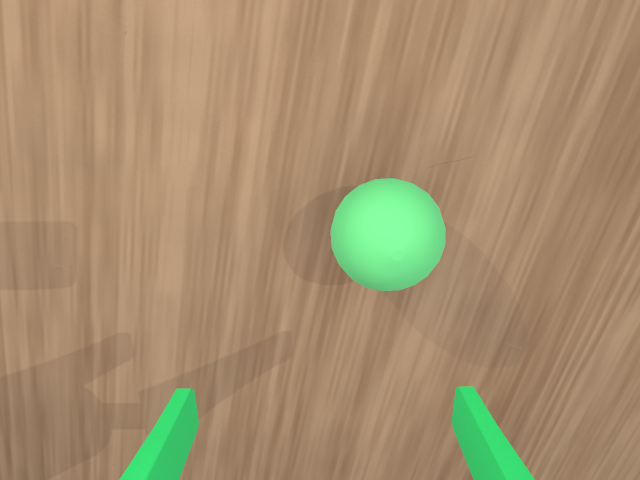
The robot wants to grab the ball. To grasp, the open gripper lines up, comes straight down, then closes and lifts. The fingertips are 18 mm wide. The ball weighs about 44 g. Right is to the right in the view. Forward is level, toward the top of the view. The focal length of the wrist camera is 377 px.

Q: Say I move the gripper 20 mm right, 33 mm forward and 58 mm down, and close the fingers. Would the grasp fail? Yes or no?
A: No

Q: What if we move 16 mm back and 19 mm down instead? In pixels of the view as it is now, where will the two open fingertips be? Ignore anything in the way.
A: (215, 402) and (433, 401)

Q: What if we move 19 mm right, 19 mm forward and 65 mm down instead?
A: (274, 274) and (453, 272)
